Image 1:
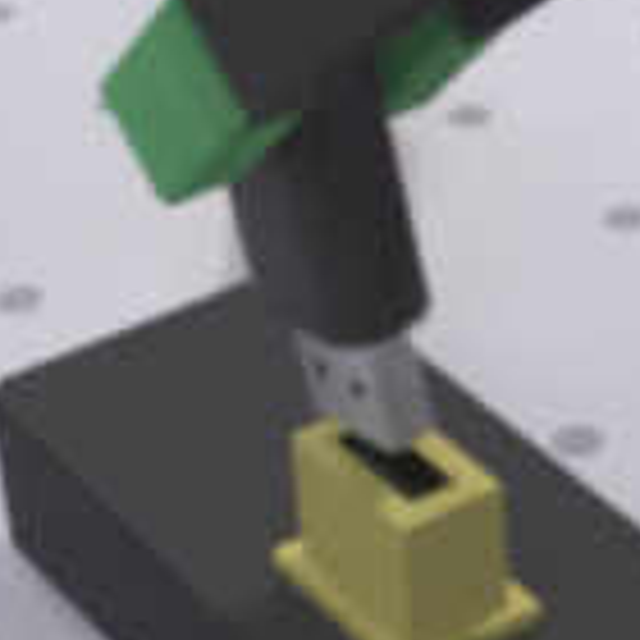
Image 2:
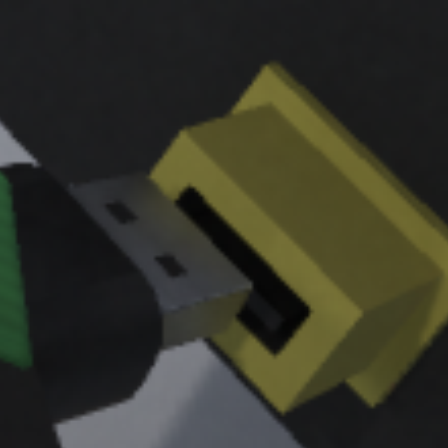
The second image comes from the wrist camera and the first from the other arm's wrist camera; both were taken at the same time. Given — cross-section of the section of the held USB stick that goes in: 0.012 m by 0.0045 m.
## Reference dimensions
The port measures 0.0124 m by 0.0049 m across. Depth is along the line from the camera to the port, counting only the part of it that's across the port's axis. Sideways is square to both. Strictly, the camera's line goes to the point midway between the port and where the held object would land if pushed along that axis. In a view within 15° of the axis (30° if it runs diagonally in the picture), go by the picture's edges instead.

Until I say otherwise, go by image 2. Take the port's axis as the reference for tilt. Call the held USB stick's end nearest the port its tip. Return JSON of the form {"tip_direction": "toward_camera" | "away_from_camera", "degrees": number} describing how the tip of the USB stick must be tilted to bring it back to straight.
{"tip_direction": "away_from_camera", "degrees": 7}
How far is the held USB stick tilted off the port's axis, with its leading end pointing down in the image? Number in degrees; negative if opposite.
+4
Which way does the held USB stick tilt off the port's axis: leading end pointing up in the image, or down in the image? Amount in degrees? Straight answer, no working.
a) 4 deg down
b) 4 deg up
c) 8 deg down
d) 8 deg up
a
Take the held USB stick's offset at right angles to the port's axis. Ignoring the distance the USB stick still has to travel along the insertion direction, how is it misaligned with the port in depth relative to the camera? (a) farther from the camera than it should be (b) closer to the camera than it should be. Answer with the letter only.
a
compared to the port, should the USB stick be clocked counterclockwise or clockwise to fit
clockwise
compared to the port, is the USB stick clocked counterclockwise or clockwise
counterclockwise
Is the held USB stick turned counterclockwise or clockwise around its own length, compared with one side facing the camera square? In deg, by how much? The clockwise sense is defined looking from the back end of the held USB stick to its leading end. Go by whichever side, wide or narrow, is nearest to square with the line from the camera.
counterclockwise, 36 deg
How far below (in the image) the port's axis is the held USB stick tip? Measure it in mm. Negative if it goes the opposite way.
-2.5
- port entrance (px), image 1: (394, 460)
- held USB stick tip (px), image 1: (374, 421)
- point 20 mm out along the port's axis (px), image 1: (378, 267)
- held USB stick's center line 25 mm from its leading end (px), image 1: (311, 173)
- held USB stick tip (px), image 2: (184, 248)
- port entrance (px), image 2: (231, 269)
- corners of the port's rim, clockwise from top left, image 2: (188, 182), (313, 310), (275, 359), (153, 230)
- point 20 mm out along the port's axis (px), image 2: (76, 333)
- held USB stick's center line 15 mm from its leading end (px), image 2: (40, 287)
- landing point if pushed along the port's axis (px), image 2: (203, 241)
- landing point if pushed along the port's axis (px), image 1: (376, 445)
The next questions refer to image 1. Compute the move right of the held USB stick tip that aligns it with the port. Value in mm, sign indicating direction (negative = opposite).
+1.5
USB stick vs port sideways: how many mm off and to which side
1.5 mm, left
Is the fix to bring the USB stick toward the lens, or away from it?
Toward the lens, 2.4 mm.
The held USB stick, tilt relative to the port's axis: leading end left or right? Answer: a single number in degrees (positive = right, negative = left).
+8
